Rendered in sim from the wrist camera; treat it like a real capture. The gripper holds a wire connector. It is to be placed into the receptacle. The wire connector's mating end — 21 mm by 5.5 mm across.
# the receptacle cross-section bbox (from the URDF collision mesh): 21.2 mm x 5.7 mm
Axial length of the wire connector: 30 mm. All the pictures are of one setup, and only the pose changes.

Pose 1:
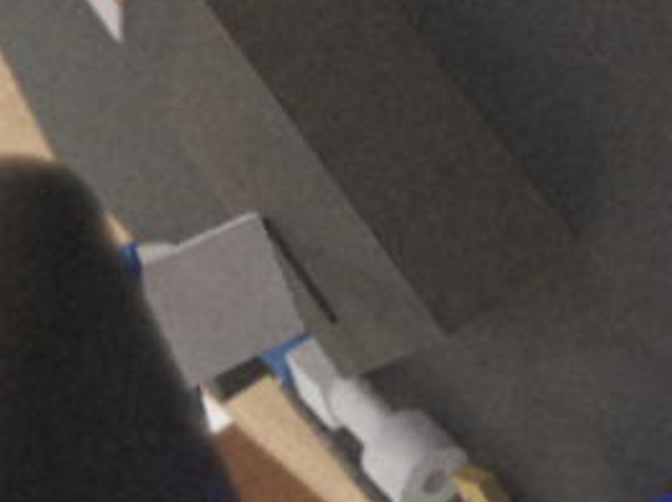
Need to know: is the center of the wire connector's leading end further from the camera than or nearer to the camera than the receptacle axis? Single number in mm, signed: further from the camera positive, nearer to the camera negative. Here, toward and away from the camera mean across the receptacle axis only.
-0.7
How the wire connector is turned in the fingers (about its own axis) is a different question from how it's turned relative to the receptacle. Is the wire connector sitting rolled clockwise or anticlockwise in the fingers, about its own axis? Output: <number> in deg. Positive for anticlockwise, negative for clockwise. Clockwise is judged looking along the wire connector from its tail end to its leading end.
+15
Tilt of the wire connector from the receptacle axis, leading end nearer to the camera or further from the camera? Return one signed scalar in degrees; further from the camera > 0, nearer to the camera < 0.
+4
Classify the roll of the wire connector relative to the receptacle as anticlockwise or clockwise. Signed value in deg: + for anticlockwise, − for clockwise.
-19
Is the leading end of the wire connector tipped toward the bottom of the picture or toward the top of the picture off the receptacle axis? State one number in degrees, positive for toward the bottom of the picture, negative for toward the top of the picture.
+7

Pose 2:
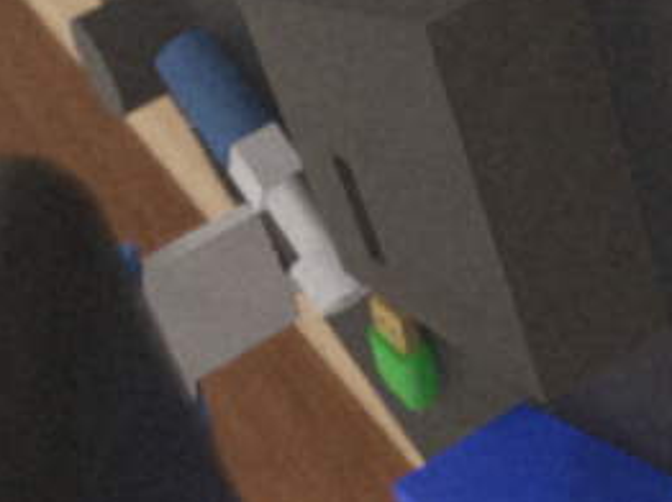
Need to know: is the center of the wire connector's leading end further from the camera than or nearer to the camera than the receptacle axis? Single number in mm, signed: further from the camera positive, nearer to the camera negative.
0.0
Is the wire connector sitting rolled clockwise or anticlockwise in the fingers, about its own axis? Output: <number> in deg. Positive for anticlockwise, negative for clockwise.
0
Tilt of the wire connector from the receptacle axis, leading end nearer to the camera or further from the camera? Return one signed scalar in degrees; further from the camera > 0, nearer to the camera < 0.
0
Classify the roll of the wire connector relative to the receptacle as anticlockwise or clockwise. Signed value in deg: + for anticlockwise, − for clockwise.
0
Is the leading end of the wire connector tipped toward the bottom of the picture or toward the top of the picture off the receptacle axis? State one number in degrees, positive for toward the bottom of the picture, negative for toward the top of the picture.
0

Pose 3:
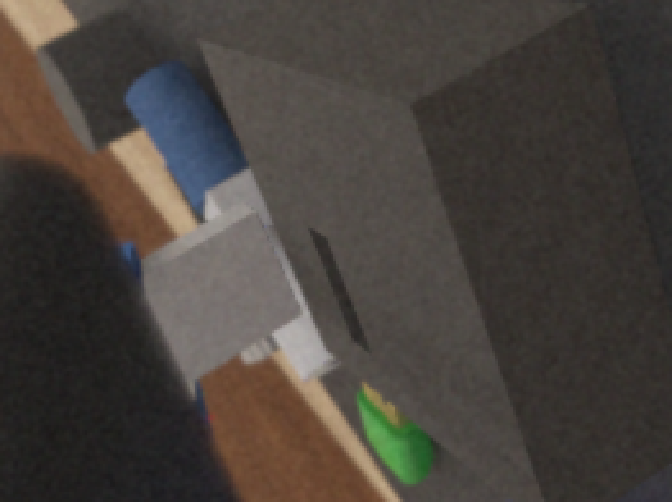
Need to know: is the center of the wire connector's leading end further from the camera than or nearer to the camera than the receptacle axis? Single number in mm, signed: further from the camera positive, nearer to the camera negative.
+17.7
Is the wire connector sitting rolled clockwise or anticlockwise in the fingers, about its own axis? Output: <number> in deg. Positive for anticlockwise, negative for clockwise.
0
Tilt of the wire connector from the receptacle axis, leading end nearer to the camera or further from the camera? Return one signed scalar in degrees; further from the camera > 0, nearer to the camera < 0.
-2
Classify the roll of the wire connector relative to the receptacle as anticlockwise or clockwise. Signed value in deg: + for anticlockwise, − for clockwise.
0
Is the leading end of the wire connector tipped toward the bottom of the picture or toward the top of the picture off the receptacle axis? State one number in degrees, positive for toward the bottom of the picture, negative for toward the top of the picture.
-1

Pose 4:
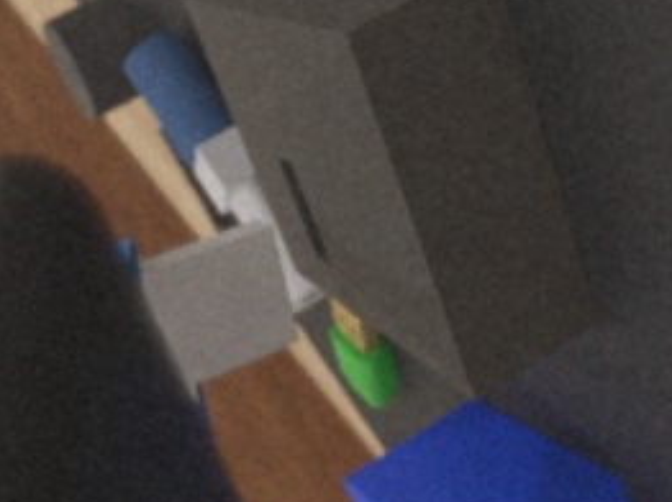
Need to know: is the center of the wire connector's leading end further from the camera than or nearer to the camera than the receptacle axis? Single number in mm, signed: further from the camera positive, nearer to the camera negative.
-2.4
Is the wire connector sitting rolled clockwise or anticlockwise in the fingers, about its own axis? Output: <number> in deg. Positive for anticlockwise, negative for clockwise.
+4
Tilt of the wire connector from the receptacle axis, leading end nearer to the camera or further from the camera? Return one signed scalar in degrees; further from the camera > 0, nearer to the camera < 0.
+7
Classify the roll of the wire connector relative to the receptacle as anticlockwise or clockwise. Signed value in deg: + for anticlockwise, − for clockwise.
+4
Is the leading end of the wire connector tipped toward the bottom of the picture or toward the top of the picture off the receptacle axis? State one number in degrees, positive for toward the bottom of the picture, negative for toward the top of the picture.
+8
